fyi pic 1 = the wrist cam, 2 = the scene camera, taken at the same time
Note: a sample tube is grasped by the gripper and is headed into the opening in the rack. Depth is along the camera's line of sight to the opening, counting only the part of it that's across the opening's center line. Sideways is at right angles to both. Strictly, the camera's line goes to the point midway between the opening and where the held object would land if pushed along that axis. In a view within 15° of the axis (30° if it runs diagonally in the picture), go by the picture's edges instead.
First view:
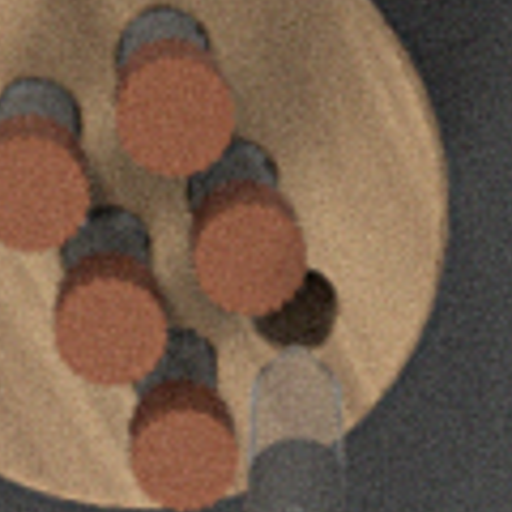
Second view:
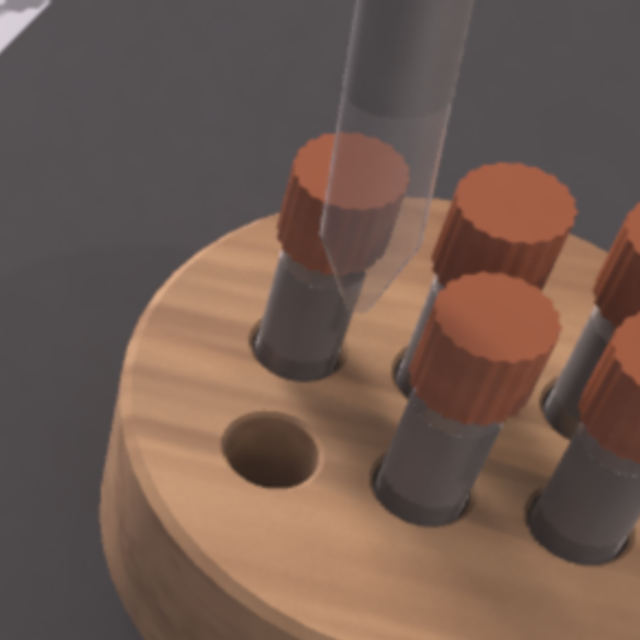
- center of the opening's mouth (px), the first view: [296, 308]
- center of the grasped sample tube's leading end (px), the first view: [296, 354]
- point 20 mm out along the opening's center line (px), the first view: [312, 361]
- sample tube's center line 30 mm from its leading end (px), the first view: [295, 496]
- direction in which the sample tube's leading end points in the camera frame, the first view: [0.00, -0.62, 0.79]
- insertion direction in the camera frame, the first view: [-0.10, -0.48, 0.87]
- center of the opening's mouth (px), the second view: [272, 449]
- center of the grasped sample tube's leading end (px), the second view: [358, 306]
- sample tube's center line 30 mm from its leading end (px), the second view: [403, 60]
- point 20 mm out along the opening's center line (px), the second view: [305, 342]
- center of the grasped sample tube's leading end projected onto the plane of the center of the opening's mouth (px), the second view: [308, 453]
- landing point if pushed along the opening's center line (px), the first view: [276, 283]
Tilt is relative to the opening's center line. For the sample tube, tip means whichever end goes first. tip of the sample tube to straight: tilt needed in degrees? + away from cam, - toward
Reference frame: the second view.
+9°
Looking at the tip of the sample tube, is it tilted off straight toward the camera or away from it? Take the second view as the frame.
Toward
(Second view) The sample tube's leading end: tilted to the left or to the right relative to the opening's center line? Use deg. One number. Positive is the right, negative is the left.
6
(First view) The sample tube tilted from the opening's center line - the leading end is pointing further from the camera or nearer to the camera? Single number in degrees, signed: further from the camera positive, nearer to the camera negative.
-8
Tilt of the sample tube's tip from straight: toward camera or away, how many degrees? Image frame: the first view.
Toward, 8°
